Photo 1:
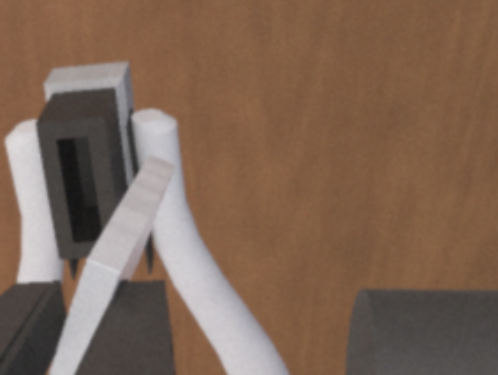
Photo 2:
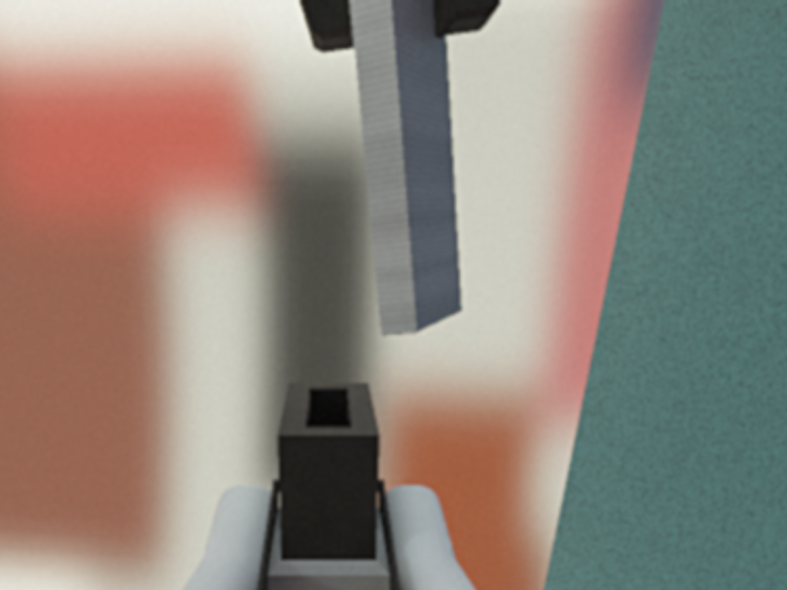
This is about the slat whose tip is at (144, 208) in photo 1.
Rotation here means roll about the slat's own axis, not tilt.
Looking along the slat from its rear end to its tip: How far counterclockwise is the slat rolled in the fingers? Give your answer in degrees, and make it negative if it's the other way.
-26

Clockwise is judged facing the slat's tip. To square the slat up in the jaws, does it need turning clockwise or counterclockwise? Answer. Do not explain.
clockwise

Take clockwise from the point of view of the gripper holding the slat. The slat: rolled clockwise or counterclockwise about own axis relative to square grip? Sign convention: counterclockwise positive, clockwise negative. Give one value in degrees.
-26
